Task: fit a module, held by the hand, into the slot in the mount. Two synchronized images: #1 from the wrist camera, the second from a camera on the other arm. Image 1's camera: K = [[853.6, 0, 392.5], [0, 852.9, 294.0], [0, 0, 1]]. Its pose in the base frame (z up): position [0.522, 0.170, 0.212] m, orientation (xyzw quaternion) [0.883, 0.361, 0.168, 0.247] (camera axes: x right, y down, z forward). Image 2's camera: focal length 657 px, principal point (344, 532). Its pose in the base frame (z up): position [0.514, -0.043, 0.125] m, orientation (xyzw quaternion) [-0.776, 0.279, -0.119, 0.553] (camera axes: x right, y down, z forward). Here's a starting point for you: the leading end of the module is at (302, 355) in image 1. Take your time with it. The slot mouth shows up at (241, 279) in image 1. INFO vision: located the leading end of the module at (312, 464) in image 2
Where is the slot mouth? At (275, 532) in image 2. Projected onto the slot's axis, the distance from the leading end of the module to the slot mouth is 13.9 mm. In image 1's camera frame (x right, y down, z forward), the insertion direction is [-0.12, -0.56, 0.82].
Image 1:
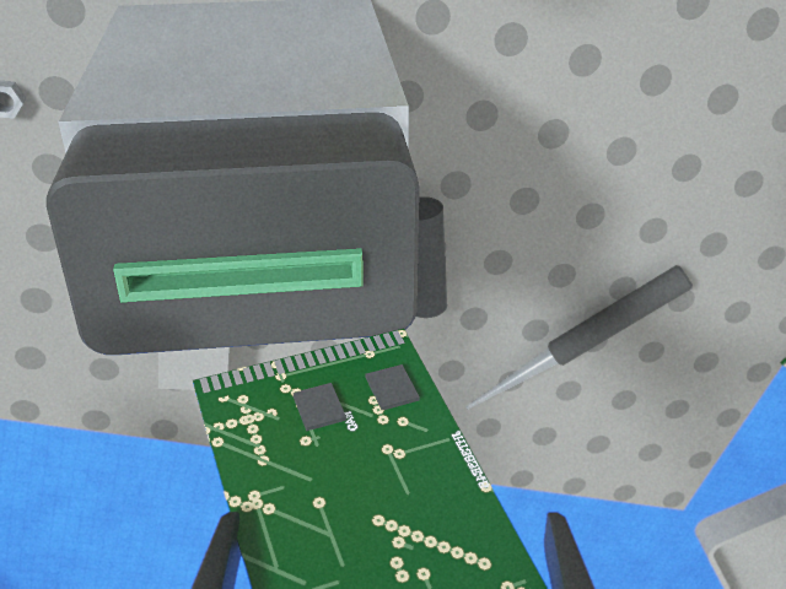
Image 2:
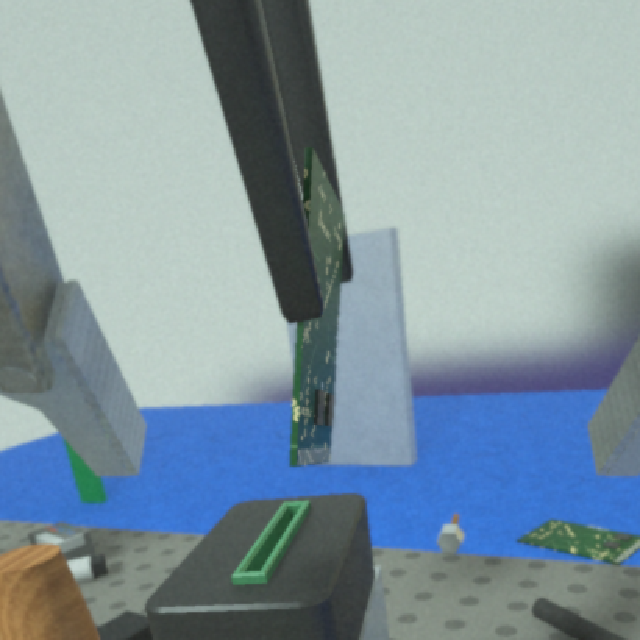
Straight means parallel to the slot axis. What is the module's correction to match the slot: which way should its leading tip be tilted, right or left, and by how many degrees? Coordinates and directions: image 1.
Right, 15 degrees
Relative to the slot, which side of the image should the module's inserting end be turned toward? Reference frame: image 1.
Right
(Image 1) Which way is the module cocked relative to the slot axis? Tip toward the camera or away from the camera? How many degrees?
toward, 8°
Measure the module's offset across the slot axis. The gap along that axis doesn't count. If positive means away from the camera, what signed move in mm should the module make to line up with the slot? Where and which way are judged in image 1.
-8.4 mm
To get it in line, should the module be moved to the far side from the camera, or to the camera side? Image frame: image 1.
To the camera side, 8.4 mm.
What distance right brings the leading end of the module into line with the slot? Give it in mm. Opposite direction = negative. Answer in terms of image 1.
-11.6
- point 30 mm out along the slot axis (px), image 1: (236, 375)
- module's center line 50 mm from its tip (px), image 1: (396, 581)
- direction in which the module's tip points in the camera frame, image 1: [-0.36, -0.64, 0.68]
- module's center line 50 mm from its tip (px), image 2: (323, 259)
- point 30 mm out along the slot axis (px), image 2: (254, 414)
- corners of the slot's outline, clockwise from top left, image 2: (288, 503), (301, 502), (258, 569), (242, 570)
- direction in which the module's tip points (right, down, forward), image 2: [-0.06, 0.99, 0.14]
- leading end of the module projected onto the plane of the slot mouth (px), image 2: (319, 515)
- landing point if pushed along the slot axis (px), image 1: (299, 313)
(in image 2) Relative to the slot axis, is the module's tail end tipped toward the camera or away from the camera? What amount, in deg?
away, 12°
